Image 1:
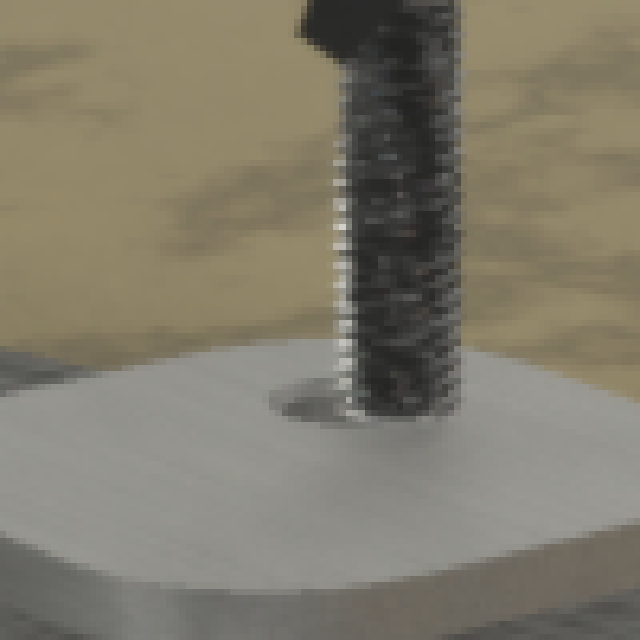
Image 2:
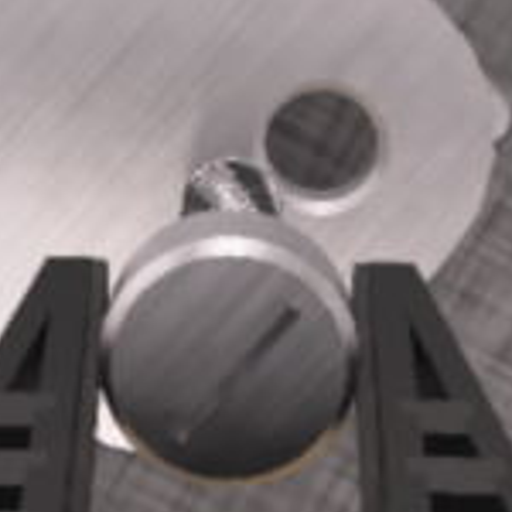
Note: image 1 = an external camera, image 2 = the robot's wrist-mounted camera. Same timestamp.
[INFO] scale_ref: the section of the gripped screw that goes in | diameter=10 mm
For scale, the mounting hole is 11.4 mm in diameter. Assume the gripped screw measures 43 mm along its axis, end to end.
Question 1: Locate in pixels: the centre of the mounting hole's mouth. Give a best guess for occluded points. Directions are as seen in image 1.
(353, 400)

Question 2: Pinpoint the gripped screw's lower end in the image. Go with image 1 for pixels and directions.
(398, 409)

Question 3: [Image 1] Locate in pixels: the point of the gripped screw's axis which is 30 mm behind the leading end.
(400, 31)

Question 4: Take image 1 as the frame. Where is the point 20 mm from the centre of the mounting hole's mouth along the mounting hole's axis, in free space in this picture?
(355, 152)

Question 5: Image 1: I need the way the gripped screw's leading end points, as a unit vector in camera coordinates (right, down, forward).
[-0.03, 0.98, 0.18]

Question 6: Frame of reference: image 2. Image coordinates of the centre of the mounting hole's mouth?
(321, 148)

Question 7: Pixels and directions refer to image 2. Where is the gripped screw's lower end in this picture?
(231, 205)

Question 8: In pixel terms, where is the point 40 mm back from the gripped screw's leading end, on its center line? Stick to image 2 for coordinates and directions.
(228, 353)

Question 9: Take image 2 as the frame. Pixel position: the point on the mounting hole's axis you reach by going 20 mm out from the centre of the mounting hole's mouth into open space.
(332, 204)

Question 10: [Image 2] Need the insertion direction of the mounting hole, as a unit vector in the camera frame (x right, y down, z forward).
[0.00, -0.15, 0.99]

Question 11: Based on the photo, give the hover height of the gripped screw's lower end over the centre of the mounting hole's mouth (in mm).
2.1 mm

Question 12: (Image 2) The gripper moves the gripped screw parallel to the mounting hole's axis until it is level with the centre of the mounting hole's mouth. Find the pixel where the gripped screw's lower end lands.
(231, 199)

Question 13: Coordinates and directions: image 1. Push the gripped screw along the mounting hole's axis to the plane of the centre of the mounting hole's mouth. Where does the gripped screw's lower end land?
(398, 436)

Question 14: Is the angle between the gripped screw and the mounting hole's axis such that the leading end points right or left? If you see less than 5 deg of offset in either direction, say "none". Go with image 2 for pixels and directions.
none

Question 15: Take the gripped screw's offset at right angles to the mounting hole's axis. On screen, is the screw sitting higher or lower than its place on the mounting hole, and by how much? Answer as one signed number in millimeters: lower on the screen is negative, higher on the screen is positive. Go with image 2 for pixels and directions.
-5.2 mm

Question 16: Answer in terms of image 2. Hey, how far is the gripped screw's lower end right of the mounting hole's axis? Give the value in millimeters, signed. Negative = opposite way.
-8.8

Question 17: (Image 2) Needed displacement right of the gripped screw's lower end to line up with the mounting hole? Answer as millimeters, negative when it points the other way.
8.8
